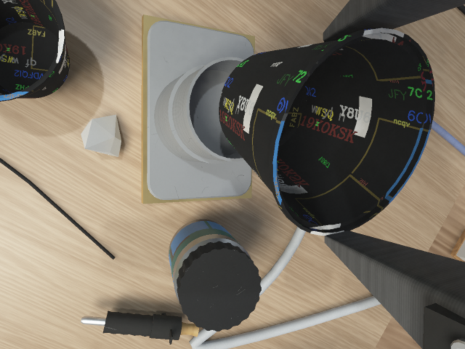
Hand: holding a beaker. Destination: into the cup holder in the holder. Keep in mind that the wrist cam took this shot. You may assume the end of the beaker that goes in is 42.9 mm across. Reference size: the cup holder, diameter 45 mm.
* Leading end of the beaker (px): (265, 106)
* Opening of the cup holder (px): (235, 110)
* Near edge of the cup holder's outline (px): (190, 119)
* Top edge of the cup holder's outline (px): (225, 60)
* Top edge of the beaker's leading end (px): (263, 52)
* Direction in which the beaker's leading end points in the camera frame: [-0.45, -0.36, 0.82]
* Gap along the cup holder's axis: 1.8 cm
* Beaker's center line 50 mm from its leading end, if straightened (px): (360, 85)
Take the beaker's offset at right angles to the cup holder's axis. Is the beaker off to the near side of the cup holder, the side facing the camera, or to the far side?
far
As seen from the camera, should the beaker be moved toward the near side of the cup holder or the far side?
near
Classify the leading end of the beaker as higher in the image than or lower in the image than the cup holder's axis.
Lower
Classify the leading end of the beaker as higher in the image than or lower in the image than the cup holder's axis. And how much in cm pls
Lower, 0.1 cm
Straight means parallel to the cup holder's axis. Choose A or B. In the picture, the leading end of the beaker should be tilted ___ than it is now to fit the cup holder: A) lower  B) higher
A
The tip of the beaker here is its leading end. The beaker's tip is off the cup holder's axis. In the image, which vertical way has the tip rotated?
Up
